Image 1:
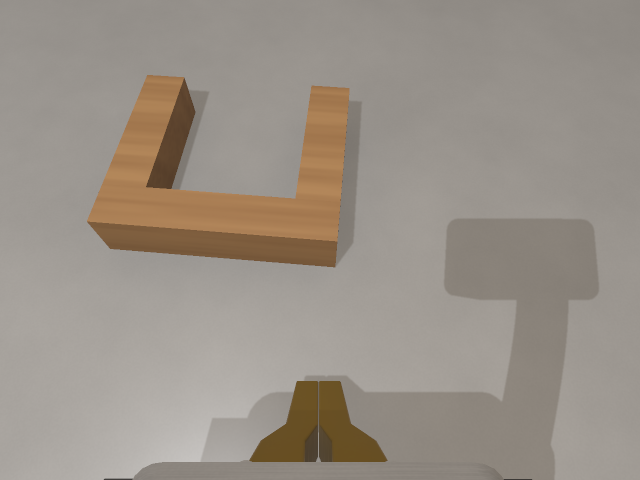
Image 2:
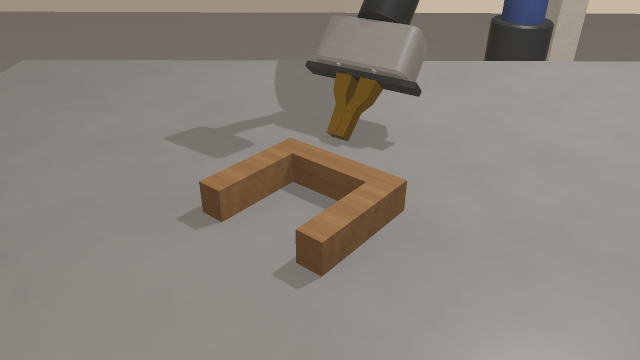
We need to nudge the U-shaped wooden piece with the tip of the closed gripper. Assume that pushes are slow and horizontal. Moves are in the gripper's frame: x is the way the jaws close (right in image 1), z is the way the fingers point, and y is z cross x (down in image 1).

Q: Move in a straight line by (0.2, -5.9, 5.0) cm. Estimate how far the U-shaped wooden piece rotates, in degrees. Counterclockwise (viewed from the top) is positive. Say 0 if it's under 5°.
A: 17

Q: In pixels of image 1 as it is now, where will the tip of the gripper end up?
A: (323, 217)

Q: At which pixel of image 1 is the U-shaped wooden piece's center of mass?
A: (231, 180)

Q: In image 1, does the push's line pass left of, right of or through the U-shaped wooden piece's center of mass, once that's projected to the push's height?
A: Right of it
